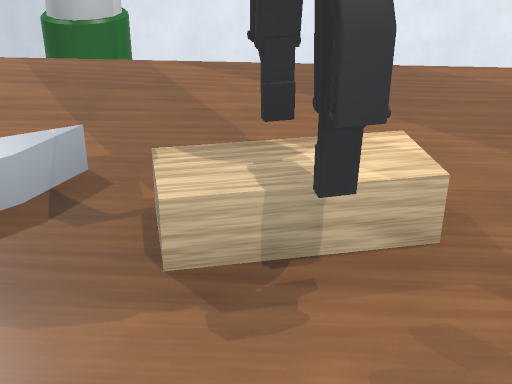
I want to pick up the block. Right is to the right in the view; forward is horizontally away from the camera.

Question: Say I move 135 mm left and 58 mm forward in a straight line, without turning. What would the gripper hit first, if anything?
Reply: Nothing
